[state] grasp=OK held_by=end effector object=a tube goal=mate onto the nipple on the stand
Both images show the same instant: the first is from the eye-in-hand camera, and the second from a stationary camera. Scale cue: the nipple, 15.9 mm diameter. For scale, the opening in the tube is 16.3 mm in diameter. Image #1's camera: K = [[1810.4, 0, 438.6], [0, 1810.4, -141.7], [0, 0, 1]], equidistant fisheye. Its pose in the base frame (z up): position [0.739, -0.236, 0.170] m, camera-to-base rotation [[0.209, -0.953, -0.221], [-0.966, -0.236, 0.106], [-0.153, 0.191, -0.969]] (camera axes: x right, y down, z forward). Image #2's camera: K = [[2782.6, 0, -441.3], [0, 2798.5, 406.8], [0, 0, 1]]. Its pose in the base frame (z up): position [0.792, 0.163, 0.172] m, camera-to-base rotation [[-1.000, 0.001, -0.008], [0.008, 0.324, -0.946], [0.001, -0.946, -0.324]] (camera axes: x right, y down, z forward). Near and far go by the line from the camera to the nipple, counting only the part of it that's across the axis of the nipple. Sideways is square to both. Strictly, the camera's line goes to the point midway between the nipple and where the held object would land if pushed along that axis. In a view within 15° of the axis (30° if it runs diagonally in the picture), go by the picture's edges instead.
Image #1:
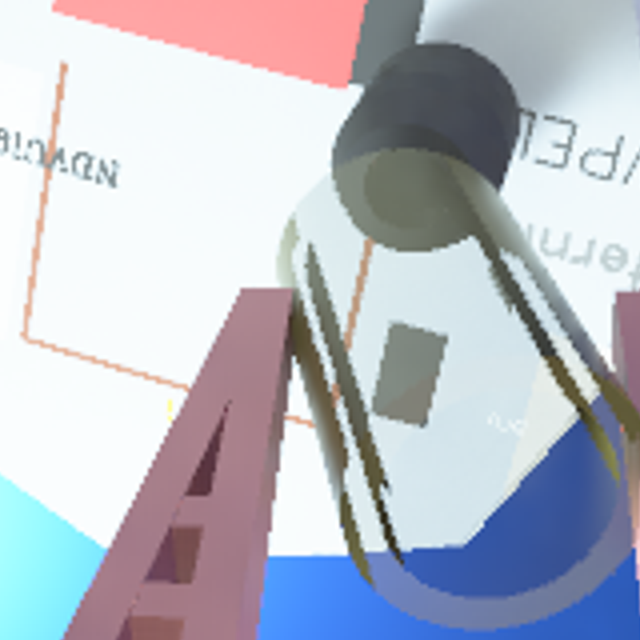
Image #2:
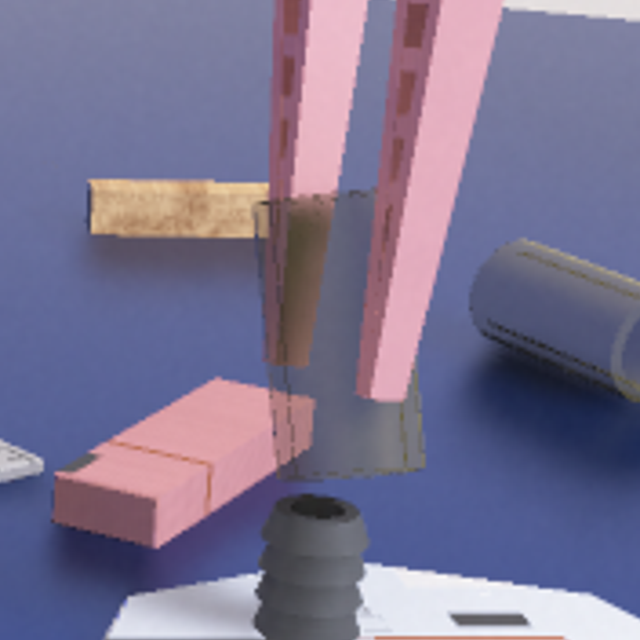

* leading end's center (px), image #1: (398, 263)
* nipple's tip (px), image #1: (407, 189)
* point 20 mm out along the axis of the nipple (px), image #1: (364, 281)
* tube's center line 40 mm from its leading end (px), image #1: (496, 487)
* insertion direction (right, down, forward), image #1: [0.15, -0.19, 0.97]
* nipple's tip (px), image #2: (317, 509)
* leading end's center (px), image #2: (351, 474)
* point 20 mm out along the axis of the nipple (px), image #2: (329, 381)
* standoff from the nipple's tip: 5.1 mm
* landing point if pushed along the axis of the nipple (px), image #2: (347, 506)
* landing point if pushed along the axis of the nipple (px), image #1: (408, 240)
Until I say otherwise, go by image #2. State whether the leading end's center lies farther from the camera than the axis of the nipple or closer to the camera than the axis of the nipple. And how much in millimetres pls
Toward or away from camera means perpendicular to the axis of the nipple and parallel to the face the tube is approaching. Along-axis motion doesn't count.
farther, 2.4 mm
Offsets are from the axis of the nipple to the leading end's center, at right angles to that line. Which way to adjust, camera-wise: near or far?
Near.
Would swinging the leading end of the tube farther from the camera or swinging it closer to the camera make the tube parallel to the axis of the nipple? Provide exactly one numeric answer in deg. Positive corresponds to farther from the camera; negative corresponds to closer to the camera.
+16
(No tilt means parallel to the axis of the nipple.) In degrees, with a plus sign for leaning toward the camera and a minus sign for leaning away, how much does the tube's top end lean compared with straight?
-16°
